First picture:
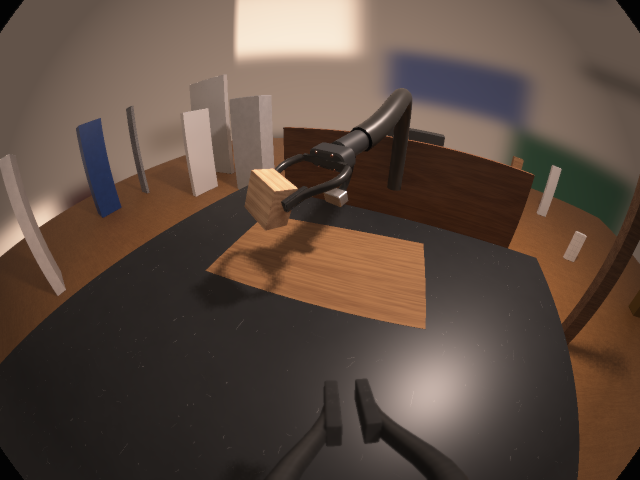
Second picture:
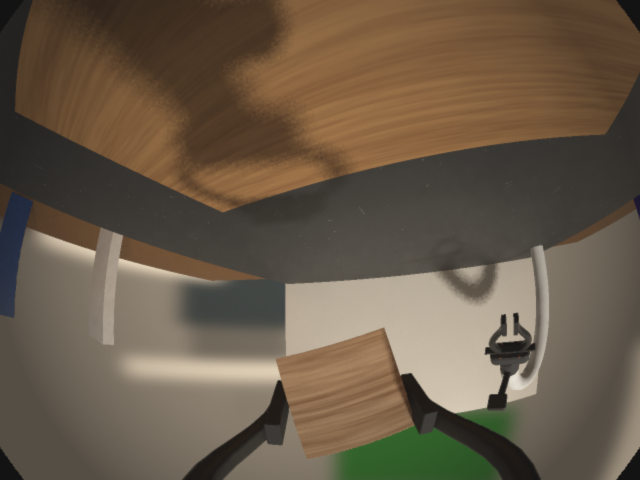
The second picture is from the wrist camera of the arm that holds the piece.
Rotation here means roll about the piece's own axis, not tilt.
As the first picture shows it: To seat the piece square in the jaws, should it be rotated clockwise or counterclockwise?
counterclockwise
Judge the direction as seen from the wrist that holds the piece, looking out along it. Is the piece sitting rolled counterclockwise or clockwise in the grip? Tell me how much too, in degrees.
counterclockwise, 15°
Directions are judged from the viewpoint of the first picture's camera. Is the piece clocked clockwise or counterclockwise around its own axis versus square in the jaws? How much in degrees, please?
clockwise, 15°
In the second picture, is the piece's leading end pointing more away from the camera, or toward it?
away
